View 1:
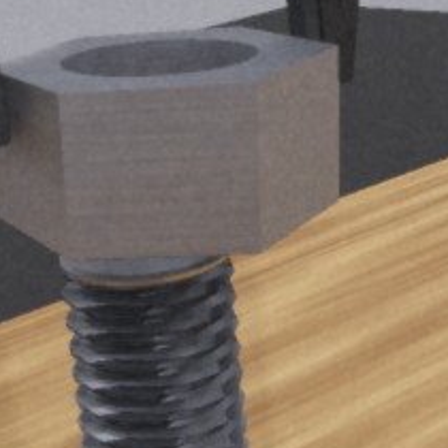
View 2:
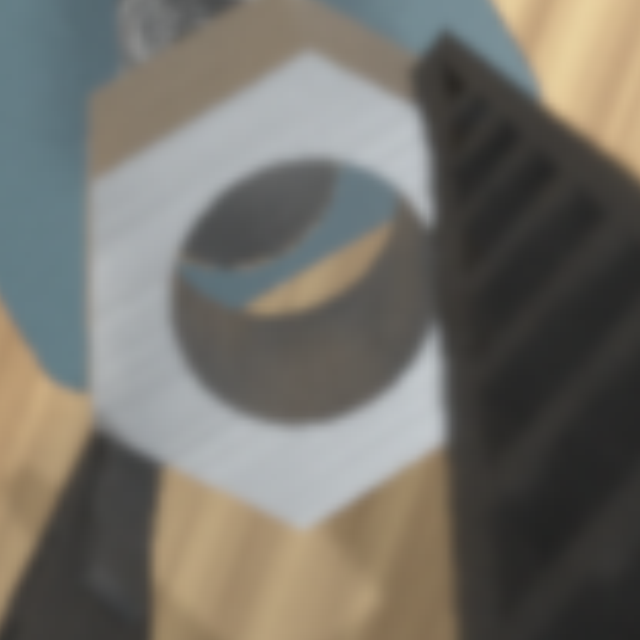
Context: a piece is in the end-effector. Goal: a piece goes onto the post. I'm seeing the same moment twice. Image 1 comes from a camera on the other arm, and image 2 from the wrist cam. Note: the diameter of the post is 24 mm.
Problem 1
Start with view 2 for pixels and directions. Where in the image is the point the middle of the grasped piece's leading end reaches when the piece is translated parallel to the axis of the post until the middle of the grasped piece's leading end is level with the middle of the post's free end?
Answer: [272, 169]

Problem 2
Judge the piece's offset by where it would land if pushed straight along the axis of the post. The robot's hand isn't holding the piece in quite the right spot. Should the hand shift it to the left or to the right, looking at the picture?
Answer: It should shift it to the left.

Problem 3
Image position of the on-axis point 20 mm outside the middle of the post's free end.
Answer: [247, 265]

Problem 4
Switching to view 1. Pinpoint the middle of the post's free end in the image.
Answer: [143, 245]

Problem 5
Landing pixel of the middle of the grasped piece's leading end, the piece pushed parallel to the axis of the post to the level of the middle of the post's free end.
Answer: [168, 249]

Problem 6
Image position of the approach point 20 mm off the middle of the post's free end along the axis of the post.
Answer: [128, 101]

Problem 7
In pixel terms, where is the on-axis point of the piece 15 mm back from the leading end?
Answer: [159, 98]

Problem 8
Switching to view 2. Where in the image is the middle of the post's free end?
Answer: [233, 167]

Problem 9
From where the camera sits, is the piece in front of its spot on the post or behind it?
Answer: behind

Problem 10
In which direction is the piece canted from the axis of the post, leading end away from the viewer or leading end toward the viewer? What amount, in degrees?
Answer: 2° away

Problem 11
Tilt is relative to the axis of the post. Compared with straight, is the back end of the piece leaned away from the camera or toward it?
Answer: Toward the camera

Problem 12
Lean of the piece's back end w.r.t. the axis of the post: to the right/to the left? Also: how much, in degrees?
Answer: 2° right

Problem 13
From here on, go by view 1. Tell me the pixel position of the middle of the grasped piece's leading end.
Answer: [165, 211]

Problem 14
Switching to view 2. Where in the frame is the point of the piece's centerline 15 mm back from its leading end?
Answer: [297, 264]

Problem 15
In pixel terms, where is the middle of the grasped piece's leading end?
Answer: [277, 193]

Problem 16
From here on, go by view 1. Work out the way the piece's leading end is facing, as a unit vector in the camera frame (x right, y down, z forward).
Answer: [0.09, 0.95, 0.32]

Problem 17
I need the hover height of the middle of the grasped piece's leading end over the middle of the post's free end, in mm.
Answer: 5.4
